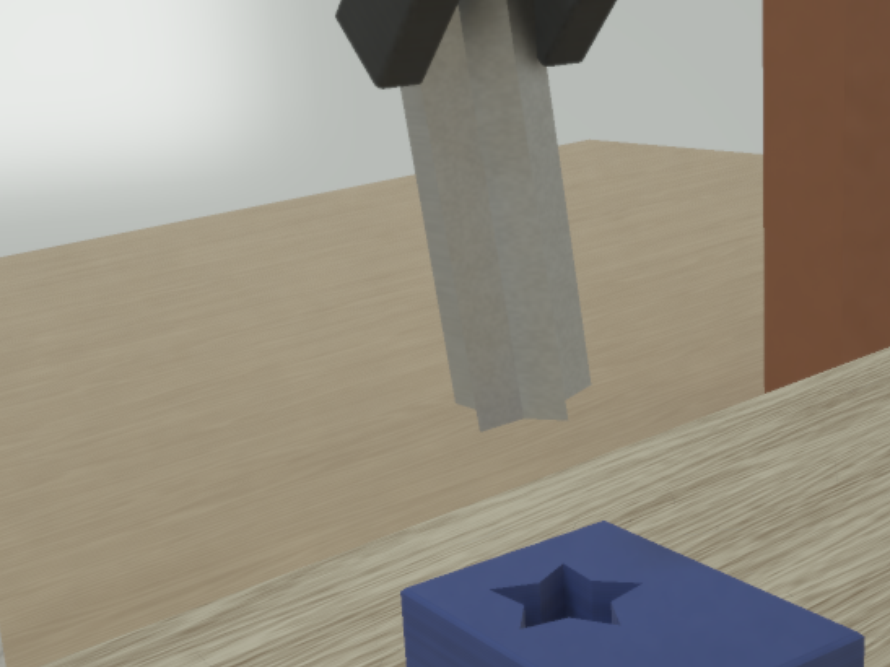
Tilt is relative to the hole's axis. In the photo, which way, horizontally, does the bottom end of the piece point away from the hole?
Right
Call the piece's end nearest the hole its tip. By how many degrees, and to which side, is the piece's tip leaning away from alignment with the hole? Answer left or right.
5.4 degrees, right
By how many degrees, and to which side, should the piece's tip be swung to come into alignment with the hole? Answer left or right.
5.4 degrees, left
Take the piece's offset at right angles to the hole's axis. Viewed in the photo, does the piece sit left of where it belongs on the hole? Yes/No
Yes
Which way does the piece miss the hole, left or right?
left
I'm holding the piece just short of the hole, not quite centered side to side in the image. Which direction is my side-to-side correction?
Rightward.
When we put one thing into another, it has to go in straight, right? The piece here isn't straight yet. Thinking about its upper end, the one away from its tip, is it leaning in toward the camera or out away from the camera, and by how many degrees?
In toward the camera, 4.7 degrees.
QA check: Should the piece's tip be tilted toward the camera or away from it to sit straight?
The tip should be tilted 4.7° toward the camera.
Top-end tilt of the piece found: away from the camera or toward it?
The top end is tilted 4.7° toward the camera.
